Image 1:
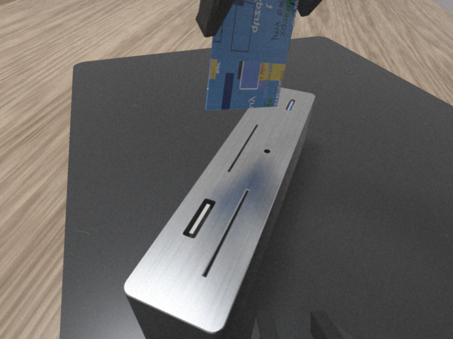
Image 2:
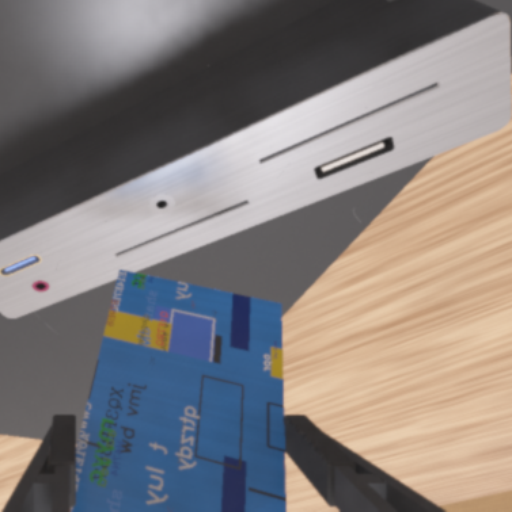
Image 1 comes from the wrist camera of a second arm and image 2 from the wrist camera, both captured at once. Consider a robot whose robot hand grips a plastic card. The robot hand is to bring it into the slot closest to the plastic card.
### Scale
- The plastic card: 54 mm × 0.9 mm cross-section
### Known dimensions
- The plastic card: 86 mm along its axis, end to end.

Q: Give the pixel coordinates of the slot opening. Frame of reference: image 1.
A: (244, 145)
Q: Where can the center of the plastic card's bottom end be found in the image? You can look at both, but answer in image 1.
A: (244, 108)
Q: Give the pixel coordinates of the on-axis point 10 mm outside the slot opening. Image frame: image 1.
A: (245, 132)
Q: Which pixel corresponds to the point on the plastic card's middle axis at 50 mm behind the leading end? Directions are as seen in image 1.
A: (259, 10)
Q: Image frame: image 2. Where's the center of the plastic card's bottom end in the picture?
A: (197, 286)
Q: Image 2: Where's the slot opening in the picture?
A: (178, 230)
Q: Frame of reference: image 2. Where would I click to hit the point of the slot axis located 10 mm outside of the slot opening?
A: (183, 248)
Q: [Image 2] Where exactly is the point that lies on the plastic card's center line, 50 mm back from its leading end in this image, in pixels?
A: (180, 443)
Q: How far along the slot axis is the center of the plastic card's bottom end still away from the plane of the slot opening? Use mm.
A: 27 mm
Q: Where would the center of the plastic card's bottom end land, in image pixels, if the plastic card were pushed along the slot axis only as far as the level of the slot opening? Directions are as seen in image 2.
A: (183, 230)
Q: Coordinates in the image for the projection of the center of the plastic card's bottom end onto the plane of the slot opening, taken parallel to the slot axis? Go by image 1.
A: (241, 146)
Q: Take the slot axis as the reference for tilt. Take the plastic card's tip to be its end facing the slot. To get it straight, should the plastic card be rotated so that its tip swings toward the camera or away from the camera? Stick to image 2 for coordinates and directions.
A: Away from the camera
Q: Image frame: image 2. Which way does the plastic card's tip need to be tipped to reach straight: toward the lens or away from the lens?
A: Away from the lens, by 5°.
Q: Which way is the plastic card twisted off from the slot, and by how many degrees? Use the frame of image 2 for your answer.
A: Clockwise, 31°
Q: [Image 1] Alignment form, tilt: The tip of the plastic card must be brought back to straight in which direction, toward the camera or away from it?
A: The tip must be brought back 17° away from the camera.
